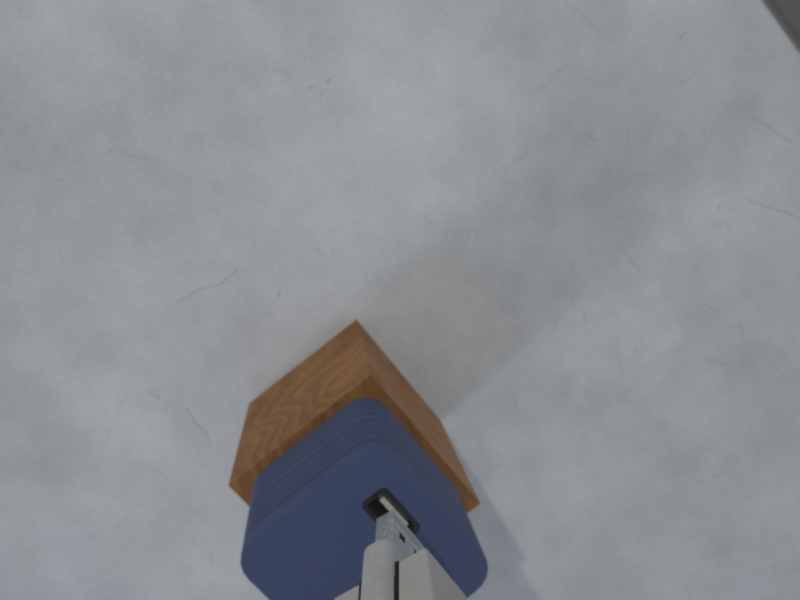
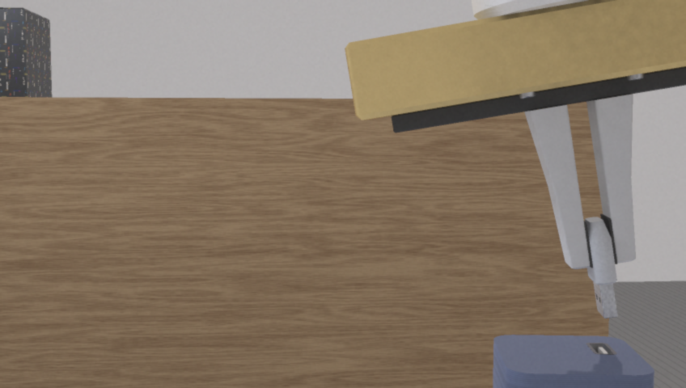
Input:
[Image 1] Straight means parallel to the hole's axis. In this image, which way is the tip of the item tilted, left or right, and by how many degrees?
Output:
Right, 9 degrees
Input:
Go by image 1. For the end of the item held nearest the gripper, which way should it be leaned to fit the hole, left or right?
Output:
right
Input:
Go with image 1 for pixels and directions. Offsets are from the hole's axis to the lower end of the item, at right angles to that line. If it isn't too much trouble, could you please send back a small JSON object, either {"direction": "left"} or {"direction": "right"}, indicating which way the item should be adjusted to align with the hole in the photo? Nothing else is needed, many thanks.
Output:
{"direction": "left"}
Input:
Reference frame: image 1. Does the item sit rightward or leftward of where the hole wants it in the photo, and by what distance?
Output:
Rightward, 1 mm
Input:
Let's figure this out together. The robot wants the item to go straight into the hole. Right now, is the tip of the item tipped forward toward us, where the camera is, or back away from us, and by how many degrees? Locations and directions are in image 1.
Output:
Forward toward us, 4 degrees.
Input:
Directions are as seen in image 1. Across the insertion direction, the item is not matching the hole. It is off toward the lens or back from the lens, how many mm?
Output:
Toward the lens, 3 mm.
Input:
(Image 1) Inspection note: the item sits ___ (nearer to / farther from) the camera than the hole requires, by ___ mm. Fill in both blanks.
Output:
Nearer to, 3 mm
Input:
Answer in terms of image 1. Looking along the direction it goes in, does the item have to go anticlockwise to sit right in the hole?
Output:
Yes
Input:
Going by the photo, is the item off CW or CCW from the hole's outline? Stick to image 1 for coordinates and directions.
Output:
It's off 2° CW.
